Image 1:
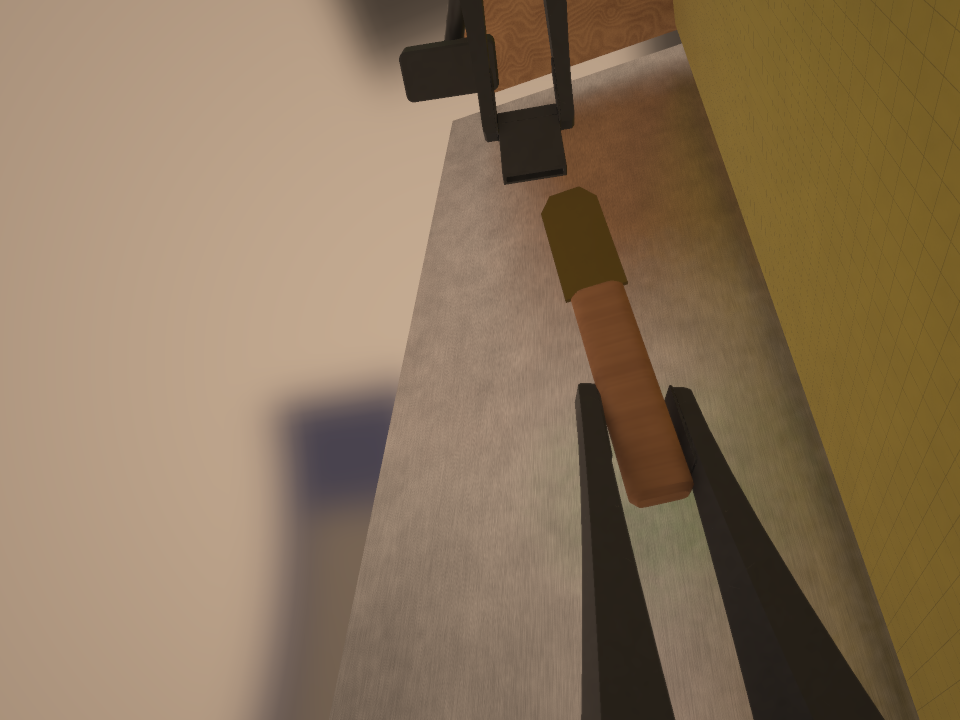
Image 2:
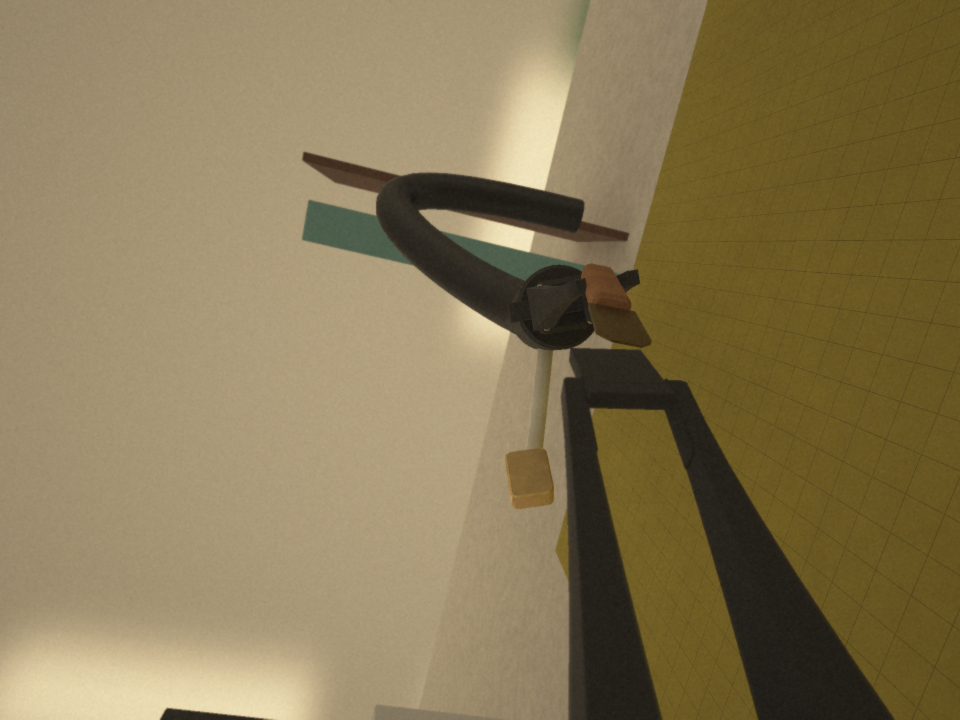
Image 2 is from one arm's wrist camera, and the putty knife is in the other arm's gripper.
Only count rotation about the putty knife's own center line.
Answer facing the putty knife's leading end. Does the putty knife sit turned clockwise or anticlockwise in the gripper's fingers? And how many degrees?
Clockwise, 19°
